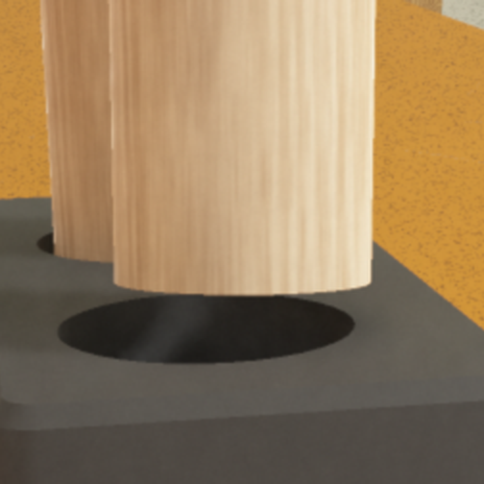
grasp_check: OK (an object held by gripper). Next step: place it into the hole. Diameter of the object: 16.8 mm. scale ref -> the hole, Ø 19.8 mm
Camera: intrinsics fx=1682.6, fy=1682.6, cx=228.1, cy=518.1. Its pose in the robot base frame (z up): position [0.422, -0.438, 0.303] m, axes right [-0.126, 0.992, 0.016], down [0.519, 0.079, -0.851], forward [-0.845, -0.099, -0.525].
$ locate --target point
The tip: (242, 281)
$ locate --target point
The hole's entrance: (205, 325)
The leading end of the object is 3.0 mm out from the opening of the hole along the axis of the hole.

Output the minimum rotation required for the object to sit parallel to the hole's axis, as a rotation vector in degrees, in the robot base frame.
[0, 7, 0]
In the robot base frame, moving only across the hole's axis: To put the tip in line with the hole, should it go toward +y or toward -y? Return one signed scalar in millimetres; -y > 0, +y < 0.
2.5
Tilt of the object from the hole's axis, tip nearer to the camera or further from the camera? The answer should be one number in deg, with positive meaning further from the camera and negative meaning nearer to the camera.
-6
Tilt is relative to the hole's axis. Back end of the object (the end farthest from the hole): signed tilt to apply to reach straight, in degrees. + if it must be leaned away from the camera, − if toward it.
-6°
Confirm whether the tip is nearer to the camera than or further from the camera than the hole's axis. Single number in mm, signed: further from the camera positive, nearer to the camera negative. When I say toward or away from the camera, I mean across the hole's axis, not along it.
-0.3
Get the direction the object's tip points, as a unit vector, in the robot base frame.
[0.30, 0.06, -0.95]
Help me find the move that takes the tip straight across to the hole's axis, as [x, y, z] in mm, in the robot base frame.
[0.1, -2.5, -0.2]
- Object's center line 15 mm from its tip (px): (242, 43)
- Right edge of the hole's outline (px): (354, 321)
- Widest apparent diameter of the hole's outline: 297 px
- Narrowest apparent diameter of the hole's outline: 71 px
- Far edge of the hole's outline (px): (206, 292)
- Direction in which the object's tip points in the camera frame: [0.00, 0.97, 0.24]
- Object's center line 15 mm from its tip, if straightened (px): (237, 44)
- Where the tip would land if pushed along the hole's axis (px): (243, 325)
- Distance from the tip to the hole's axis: 2.5 mm
